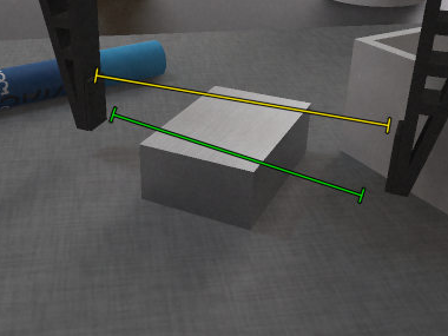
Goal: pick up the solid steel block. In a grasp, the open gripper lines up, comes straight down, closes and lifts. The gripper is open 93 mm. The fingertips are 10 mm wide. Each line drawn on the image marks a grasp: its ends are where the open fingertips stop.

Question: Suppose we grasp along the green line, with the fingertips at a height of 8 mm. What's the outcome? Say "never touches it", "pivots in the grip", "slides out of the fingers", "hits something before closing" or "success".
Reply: success
